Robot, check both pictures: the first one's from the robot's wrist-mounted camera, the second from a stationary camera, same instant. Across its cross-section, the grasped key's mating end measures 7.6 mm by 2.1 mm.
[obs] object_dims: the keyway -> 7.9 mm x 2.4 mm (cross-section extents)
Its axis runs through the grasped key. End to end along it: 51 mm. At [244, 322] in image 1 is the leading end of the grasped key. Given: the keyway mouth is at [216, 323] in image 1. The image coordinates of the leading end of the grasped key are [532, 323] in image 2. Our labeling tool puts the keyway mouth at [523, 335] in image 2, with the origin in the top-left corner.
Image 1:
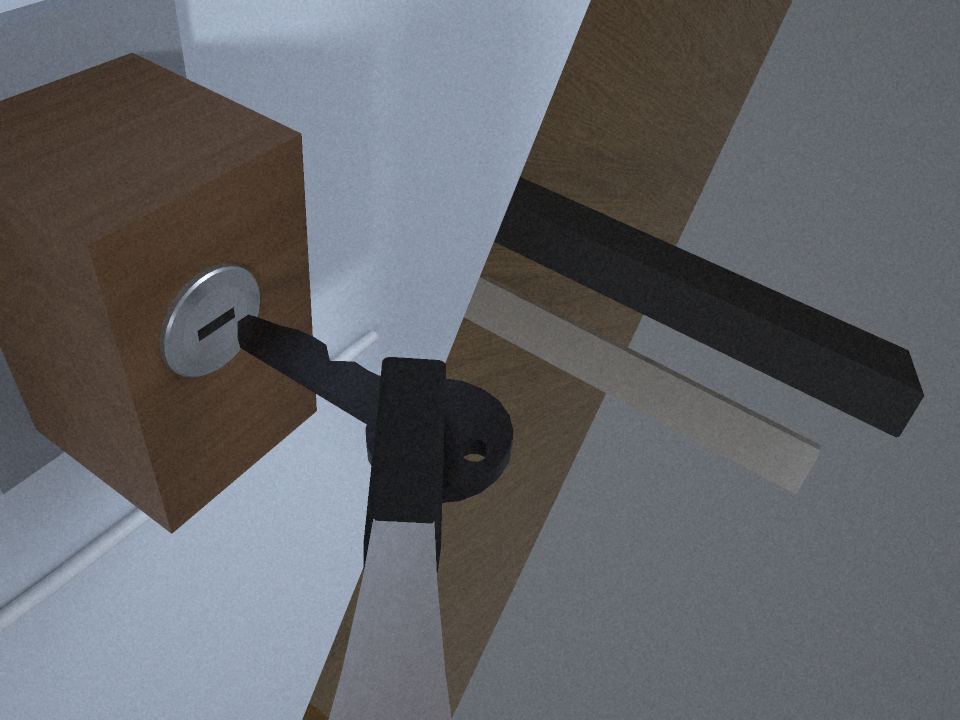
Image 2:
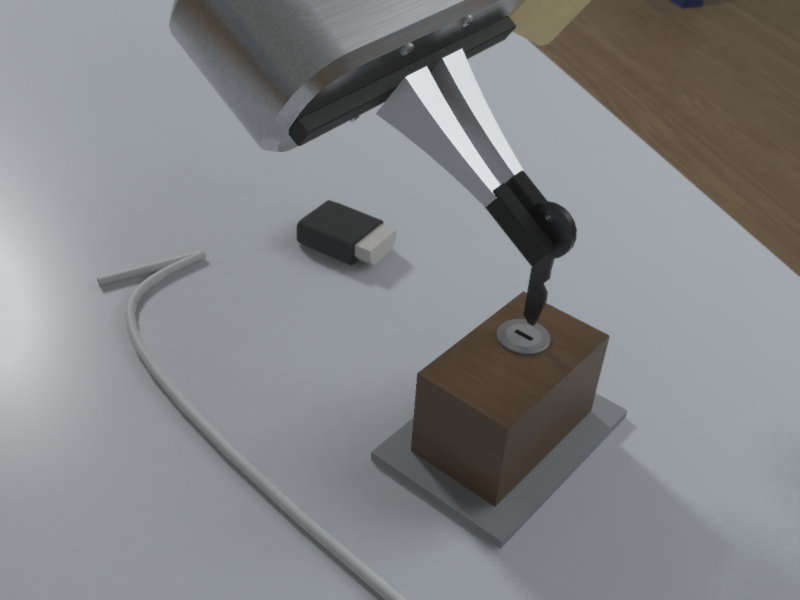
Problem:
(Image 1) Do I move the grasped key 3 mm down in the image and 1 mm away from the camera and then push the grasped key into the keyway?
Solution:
No. Swing the grasped key's tail end 5° away from the camera, pivoting on its leading end. Then make that move, and push it straight in.
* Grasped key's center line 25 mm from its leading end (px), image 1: [358, 389]
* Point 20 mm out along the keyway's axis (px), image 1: [306, 379]
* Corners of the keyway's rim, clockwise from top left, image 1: [197, 330], [233, 306], [235, 317], [199, 341]
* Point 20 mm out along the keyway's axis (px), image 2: [530, 293]
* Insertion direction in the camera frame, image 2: [-0.05, 0.79, 0.61]
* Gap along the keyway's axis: 5 mm
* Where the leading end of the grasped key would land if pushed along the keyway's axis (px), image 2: [530, 334]
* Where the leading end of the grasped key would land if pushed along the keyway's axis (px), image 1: [221, 309]

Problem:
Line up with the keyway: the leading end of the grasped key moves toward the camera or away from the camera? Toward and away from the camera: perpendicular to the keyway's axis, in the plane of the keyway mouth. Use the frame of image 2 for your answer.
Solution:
Toward

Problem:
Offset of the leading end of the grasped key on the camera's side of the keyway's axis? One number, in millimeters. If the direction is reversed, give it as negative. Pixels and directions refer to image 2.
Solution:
-1
